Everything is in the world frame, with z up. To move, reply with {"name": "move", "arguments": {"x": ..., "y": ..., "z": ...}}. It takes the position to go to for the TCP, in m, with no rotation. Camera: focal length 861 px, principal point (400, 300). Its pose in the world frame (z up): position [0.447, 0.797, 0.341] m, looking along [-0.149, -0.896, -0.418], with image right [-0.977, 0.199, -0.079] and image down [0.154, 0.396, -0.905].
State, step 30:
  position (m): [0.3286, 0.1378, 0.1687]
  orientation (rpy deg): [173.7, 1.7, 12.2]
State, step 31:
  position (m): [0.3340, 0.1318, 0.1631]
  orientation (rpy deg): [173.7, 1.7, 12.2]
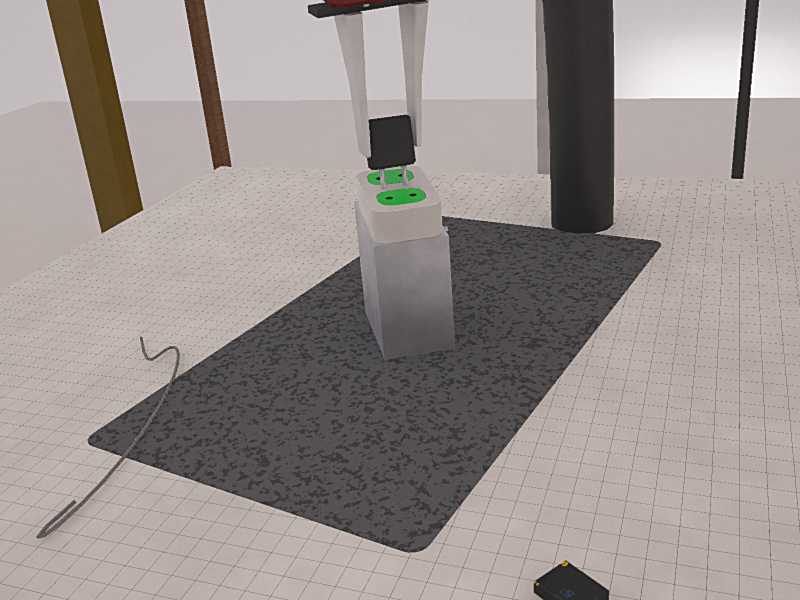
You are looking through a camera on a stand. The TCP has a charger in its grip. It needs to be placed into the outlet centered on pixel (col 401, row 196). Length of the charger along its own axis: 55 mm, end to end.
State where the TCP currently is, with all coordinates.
[0.3340, 0.1318, 0.1631]
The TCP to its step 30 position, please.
{"name": "move", "arguments": {"x": 0.3286, "y": 0.1378, "z": 0.1687}}
